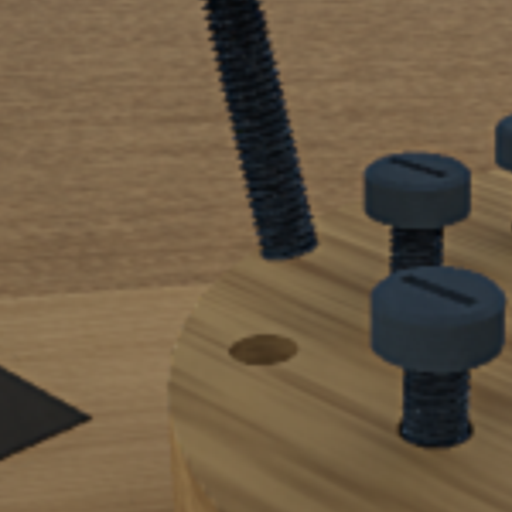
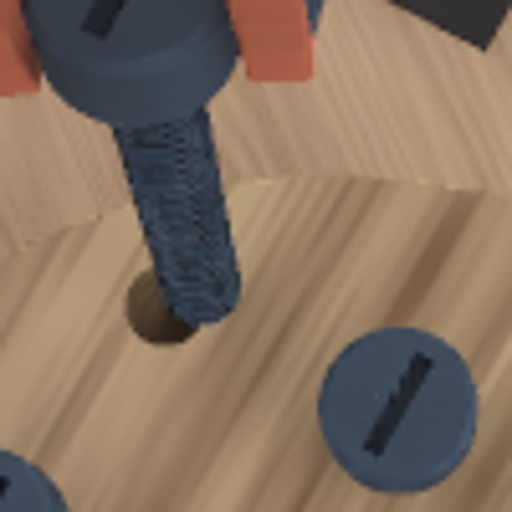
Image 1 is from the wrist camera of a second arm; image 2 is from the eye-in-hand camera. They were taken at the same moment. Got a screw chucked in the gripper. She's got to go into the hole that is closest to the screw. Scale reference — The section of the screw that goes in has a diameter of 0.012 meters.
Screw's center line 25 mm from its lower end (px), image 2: (179, 197)
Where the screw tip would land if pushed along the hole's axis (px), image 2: (220, 322)
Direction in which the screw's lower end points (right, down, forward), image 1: [0.19, 0.94, 0.27]
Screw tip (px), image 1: (290, 251)
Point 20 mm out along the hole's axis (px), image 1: (260, 254)
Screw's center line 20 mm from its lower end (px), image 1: (267, 153)
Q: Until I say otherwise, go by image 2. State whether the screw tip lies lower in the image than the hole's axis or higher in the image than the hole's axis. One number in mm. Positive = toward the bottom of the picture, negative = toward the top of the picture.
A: +3.0
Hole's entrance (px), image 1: (263, 349)
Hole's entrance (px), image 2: (165, 305)
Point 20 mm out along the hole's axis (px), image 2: (138, 267)
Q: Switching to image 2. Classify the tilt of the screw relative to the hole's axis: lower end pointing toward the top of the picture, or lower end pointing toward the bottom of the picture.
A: Down
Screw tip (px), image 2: (202, 292)
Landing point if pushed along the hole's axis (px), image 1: (292, 331)
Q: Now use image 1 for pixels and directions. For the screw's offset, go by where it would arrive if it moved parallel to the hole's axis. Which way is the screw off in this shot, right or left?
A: It's off to the right.
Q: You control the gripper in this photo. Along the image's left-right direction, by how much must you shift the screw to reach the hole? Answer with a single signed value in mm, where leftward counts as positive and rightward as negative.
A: +5.7 mm
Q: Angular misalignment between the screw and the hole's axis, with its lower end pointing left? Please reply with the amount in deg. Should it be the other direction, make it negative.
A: -11.3
